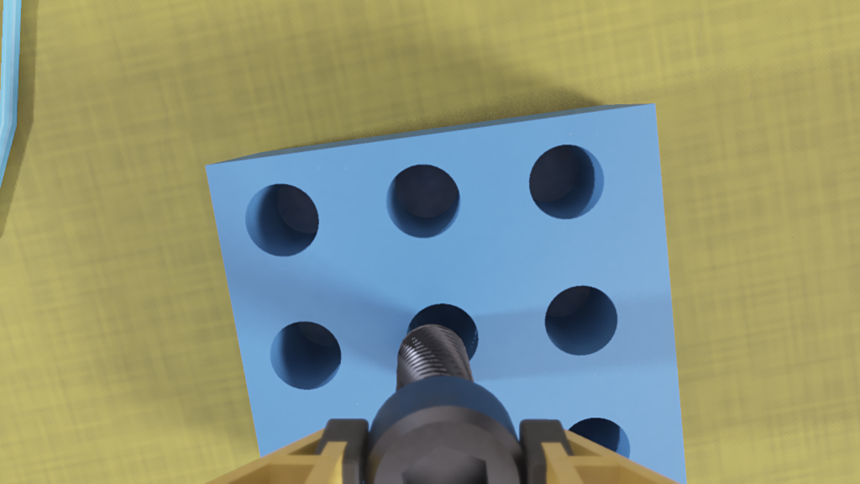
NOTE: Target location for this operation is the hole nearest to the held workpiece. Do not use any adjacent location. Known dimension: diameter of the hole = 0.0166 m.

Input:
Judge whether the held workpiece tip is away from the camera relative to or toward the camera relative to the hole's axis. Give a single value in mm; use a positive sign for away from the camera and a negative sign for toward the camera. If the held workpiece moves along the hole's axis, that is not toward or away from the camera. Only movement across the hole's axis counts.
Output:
3.7

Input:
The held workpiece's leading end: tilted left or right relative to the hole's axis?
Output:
Left

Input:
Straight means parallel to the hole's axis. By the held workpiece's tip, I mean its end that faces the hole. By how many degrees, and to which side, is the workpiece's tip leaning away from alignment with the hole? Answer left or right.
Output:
3 degrees, left

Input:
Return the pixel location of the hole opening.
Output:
(442, 338)

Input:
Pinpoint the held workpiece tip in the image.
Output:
(431, 356)

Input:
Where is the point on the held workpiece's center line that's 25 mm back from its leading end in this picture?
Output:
(436, 398)

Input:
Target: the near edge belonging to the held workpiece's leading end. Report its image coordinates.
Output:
(432, 325)

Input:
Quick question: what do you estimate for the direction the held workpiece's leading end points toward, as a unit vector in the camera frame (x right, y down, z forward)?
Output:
[-0.04, -0.17, 0.98]

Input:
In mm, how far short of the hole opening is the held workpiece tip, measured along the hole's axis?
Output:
1.8 mm

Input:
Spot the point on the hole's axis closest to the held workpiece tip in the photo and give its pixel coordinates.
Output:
(442, 340)

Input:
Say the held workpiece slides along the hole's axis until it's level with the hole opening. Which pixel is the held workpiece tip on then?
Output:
(431, 353)
